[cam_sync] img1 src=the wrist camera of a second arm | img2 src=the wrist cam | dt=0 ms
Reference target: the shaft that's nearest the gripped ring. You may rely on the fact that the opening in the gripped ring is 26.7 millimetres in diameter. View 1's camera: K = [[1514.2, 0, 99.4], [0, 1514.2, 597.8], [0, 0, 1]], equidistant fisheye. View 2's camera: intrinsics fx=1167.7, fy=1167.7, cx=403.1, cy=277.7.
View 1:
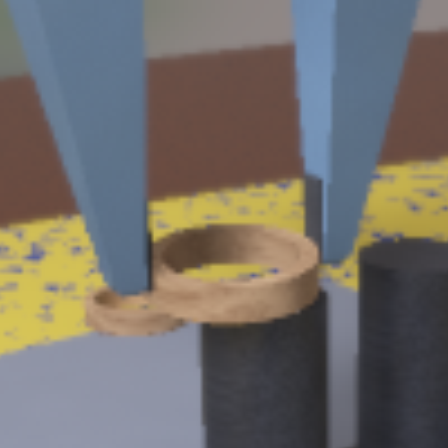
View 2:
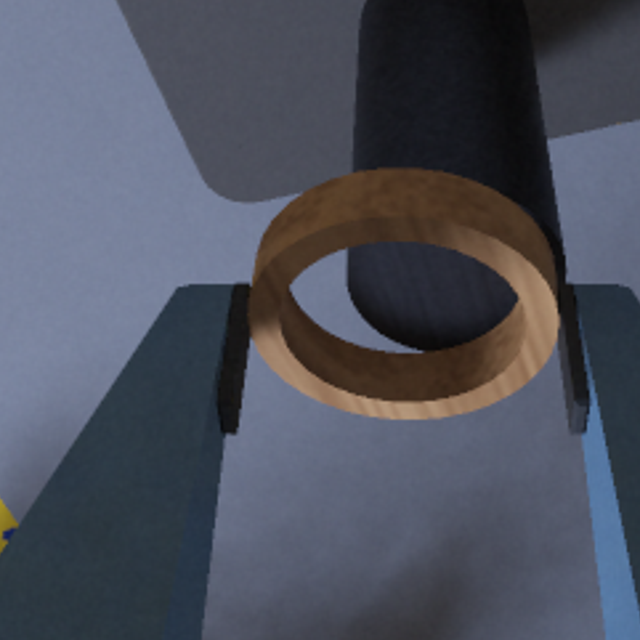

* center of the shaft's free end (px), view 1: (263, 295)
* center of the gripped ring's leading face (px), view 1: (231, 289)
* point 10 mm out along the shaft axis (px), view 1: (261, 245)
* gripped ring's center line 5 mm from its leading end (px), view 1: (231, 265)
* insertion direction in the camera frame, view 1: [0.06, 0.87, 0.48]
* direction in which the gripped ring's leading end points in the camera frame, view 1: [0.07, 0.82, 0.56]
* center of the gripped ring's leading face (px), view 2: (405, 277)
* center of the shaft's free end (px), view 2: (456, 278)
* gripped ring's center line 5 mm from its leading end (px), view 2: (403, 311)
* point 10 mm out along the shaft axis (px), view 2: (459, 340)
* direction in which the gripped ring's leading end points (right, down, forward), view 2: [0.04, -0.73, 0.68]
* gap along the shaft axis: 1.7 mm
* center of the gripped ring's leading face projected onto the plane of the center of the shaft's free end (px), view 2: (405, 267)
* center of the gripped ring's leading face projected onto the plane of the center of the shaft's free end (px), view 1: (232, 297)
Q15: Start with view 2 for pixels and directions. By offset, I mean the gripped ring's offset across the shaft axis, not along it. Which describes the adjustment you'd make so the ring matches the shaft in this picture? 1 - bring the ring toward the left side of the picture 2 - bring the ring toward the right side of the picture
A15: 2
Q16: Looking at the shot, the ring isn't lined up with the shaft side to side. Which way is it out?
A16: Left
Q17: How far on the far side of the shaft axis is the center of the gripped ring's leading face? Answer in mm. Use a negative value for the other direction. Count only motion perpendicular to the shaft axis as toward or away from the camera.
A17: -1.8
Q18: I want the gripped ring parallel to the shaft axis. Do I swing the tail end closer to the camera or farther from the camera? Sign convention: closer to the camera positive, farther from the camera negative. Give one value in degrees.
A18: 5
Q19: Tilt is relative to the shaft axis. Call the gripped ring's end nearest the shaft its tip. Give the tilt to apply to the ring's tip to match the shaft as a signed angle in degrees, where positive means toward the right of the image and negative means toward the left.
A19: -2°
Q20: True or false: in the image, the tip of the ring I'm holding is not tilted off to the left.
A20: True
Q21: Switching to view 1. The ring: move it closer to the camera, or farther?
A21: Farther
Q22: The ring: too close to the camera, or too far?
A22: Too close
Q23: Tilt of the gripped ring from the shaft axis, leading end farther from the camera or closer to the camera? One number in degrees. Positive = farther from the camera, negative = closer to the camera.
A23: 5
